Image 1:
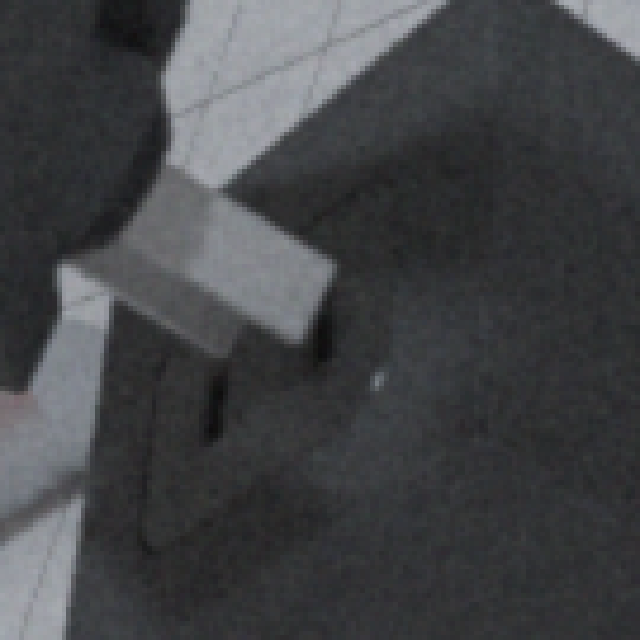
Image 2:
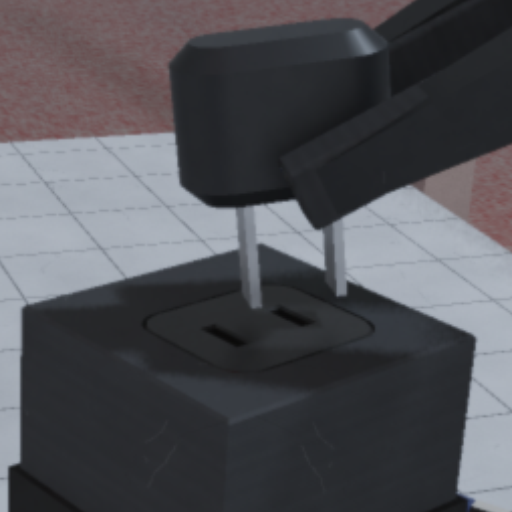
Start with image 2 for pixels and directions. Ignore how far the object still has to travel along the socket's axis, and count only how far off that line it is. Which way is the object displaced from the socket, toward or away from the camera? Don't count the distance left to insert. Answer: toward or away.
away

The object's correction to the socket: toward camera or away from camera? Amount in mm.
Toward camera, 3.7 mm.

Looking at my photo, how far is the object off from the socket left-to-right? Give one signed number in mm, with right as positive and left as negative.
+4.8 mm

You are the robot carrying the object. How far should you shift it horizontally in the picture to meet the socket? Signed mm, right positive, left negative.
-4.8 mm

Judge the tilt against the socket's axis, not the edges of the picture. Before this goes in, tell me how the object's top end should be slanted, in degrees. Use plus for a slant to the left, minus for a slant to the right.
-8°

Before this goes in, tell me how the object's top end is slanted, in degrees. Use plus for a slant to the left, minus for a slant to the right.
+8°

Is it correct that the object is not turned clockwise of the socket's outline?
No
